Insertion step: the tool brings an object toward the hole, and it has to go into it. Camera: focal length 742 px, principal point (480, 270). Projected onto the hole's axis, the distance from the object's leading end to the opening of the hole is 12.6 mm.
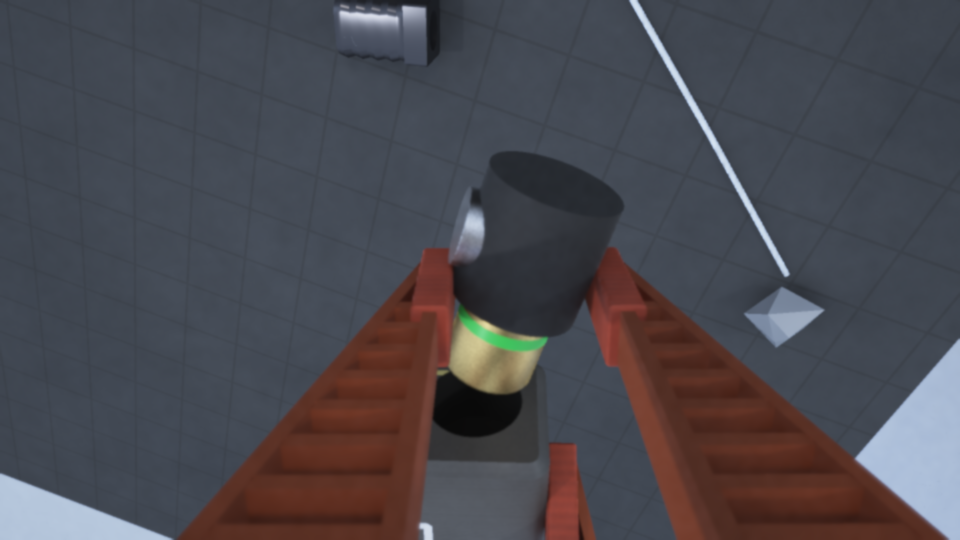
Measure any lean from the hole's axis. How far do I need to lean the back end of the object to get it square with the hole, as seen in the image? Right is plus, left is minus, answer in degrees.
-18°
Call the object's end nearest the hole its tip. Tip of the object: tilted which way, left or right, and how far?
18° to the left
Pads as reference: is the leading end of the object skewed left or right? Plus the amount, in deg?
left, 18°
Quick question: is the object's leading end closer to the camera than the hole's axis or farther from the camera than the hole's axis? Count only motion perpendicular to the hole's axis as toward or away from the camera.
closer
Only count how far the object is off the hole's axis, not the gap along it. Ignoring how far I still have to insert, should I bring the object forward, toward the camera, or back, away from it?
I should bring it back.
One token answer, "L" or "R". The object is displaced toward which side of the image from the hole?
R
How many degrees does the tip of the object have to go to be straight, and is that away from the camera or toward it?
9°, away from the camera
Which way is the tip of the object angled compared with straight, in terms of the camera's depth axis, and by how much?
Toward the camera, 9°
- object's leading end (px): (486, 365)
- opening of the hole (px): (474, 399)
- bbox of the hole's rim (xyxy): [426, 366, 522, 437]
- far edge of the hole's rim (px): (474, 365)
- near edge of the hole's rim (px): (474, 437)
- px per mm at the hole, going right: 4.3
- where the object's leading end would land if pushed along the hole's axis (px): (486, 404)
